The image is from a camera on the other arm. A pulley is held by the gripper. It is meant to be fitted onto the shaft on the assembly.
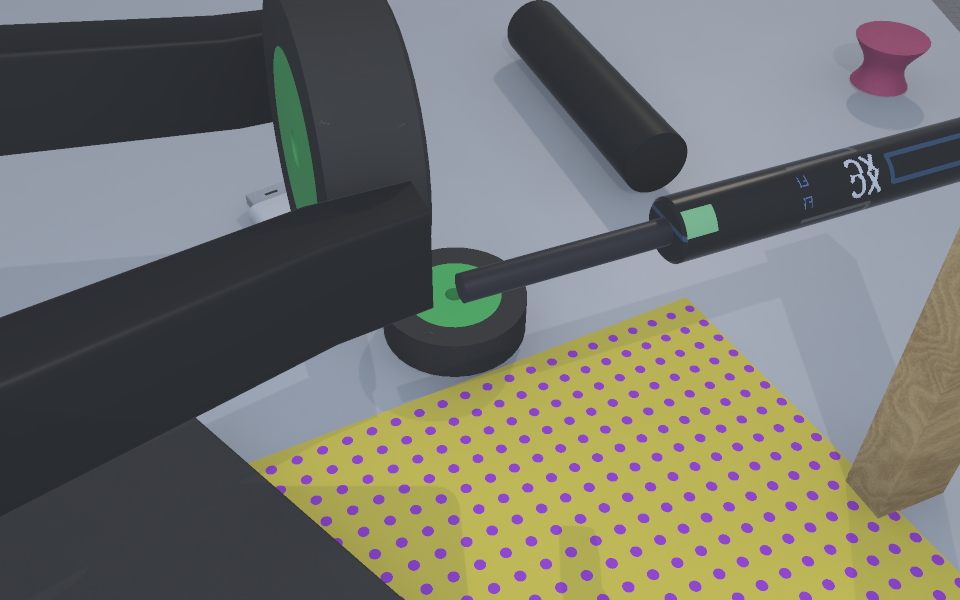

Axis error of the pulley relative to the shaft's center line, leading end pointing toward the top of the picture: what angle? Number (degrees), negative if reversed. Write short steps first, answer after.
Leading end at (387, 134)
10 mm back along its center line: (326, 144)
If it were straight, that would be at (327, 148)
The difference has a component of 4.2 px toward the top of the picture
At about 6.41 px/mm, that's 4.2 / 6.41 = 0.7 mm
Its rear end leans asin(0.7 / 10) = 4° that way, so its leading end points toward the bottom of the picture
Final answer: -4
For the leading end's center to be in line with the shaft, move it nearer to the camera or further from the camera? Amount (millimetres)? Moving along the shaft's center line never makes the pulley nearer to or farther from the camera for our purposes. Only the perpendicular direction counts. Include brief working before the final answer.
Leading end at (387, 134), shaft at (460, 288)
Gap along the axis ≈ 4.4 mm
Pushed straight on, it lands at (413, 129)
Its miss has a component of 7.1 px further from the camera
Scale that way ≈ 1.71 px/mm
Offset = 7.1 / 1.71 = 4.2 mm
Final answer: Nearer, 4.2 mm
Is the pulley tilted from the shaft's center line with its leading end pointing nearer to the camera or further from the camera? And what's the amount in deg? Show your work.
If it were straight, the pulley would be seen about 76° from end-on
It's seen about 77° from end-on
Its rear end leans 77 - 76 = 1° further from the camera, so its leading end points nearer to the camera
Final answer: Nearer, 1°
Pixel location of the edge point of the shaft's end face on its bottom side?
(464, 303)
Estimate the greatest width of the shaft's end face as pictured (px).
31 px
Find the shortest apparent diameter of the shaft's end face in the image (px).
9 px
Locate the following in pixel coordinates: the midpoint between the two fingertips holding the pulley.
(359, 141)
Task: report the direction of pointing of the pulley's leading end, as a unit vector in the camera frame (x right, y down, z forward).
[0.94, -0.20, 0.28]
